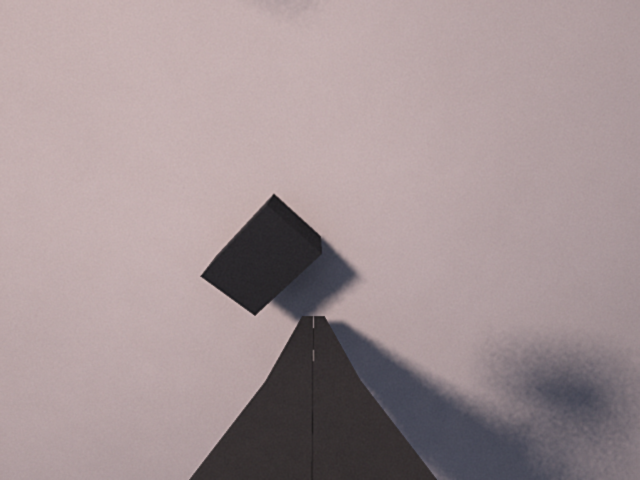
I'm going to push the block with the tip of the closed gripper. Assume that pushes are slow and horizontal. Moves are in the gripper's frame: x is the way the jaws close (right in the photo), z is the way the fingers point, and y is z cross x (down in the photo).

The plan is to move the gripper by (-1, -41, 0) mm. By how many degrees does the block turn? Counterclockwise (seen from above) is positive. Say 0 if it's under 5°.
29

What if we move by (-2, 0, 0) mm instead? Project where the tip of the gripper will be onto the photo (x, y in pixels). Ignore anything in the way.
(309, 324)

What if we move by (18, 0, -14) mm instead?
(354, 345)

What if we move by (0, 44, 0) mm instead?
(314, 390)
